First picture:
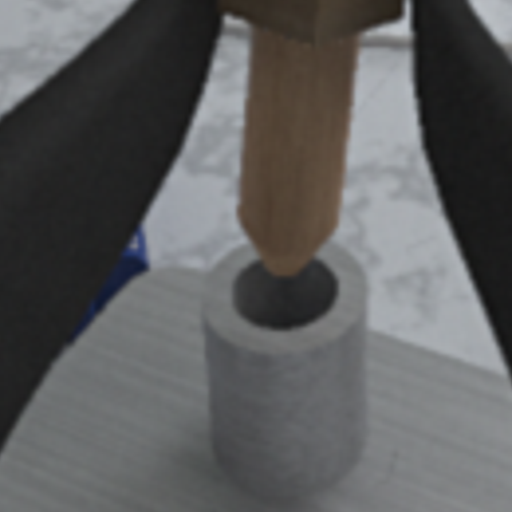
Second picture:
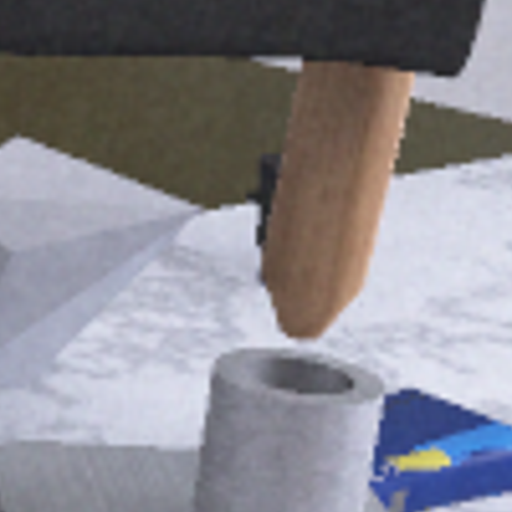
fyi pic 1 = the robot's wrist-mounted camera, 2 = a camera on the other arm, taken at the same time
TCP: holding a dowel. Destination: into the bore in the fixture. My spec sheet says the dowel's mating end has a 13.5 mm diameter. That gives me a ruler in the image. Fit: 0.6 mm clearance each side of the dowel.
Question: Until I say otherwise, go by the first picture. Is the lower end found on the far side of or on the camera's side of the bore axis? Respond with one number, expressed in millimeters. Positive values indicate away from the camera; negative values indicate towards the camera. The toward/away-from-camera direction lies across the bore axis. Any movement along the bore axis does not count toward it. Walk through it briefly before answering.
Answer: The first picture: lower end at [284, 261], bore at [284, 290]
The second picture: lower end at [299, 332], bore at [299, 375]
Let g be the gap along the axis, d the offset away from the first picture's camera, and s the offset to the right in the first picture
s ≈ 0.1 mm
In the first picture it looks 3.6 mm out along the axis: 0.74 g + 0.68 d = 3.6
In the second picture it looks -0.8 mm across the axis (right is positive): 0.67 d + 0.75 s = -0.8
Solving: g = 6.1 mm, d = -1.3 mm
Answer: -1.3
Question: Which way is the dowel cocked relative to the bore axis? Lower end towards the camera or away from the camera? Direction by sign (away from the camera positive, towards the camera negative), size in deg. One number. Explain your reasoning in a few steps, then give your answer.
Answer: If it were straight, the dowel would be seen about 49° from end-on
It's seen about 46° from end-on
Its upper end leans 49 - 46 = 3° towards the camera, so its lower end points away from the camera
Answer: +3
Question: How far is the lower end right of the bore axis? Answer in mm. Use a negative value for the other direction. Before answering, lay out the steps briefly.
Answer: Lower end at [284, 261], bore at [284, 290]
Gap along the axis ≈ 6.0 mm
Pushed straight in, it lands at [285, 296]
Its miss has a component of 0.5 px right
Scale that way ≈ 7.43 px/mm
Offset = 0.5 / 7.43 = 0.1 mm
Answer: +0.1
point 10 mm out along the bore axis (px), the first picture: [282, 231]
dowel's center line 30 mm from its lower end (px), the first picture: [301, 76]
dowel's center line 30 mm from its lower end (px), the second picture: [350, 106]
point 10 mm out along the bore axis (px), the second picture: [311, 301]
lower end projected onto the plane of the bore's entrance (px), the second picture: [292, 376]
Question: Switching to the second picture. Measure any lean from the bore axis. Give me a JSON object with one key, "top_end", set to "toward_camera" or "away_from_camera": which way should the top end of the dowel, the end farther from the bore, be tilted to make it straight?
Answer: {"top_end": "away_from_camera"}
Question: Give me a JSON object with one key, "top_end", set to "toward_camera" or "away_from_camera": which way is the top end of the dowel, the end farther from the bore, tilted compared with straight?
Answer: {"top_end": "toward_camera"}
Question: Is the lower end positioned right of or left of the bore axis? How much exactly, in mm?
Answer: left, 0.8 mm
